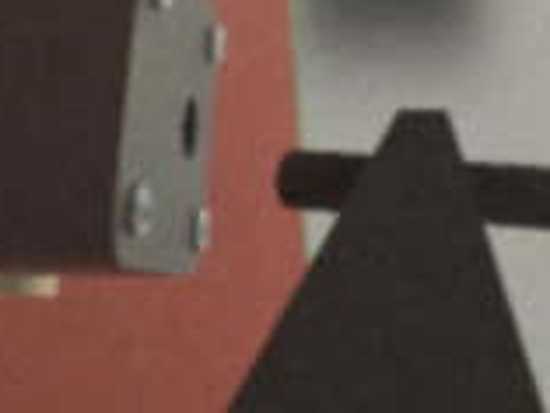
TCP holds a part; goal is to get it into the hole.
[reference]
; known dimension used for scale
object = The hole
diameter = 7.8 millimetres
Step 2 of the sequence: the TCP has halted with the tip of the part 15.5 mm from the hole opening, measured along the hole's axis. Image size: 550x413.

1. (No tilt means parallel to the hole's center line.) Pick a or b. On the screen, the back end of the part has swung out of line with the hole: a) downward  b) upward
a
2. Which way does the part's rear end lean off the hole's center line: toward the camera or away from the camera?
toward
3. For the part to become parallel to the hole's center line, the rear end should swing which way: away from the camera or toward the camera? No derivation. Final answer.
away
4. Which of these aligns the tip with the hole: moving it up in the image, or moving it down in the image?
up
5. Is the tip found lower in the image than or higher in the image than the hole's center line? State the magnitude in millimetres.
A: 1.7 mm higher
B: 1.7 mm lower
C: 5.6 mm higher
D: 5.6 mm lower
D
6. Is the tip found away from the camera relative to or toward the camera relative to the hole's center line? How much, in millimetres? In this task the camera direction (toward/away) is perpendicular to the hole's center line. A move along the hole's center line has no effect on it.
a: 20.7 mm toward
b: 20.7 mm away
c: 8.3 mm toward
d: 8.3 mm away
a
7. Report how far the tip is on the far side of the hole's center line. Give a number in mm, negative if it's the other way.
-20.7
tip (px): [284, 178]
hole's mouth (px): [190, 127]
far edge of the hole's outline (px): [197, 128]
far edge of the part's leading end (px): [292, 177]
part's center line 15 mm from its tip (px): [421, 188]
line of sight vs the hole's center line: 76 degrees
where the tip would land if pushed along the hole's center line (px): [139, 178]
